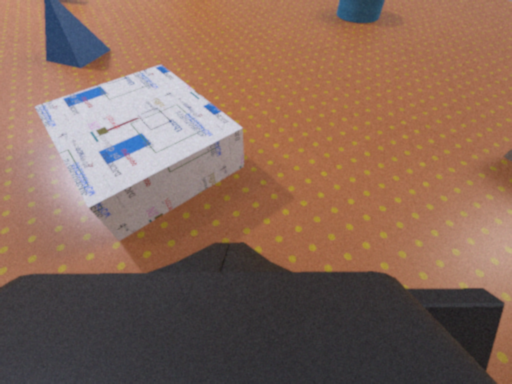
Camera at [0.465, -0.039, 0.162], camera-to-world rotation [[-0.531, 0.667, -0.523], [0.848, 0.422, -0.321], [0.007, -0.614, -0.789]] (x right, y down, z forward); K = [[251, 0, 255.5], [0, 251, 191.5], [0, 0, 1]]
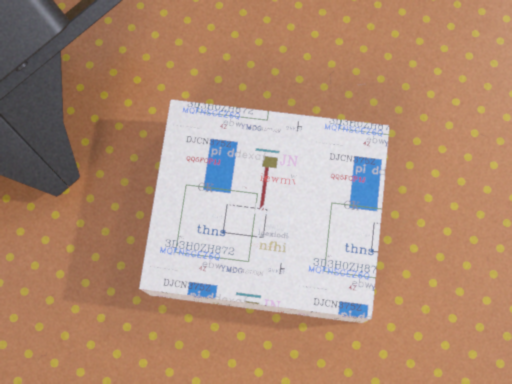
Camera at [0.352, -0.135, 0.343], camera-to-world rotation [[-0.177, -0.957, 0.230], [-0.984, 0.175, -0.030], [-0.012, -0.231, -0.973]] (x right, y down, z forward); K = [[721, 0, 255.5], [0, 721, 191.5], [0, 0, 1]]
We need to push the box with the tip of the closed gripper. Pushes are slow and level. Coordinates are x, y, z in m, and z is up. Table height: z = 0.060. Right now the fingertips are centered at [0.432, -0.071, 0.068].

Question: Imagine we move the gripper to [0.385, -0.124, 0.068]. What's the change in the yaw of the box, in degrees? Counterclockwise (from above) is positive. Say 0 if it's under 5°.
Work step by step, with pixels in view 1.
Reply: The push goes from [229, 248] to [202, 138].
In view 1, it goes mostly up.
The center of mass is at [143, 137]. Projected to the push's height, it's at [147, 145].
The push's line passes right of the center of mass.
Pushing up, right of the center of mass, turns it counterclockwise.
Answer: 20

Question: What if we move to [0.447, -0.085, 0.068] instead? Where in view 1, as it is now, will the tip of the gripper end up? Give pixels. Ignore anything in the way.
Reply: [180, 259]

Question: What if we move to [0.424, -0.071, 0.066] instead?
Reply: [242, 233]

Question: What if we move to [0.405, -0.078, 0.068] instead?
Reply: [252, 195]

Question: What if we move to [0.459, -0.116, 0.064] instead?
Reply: [107, 249]
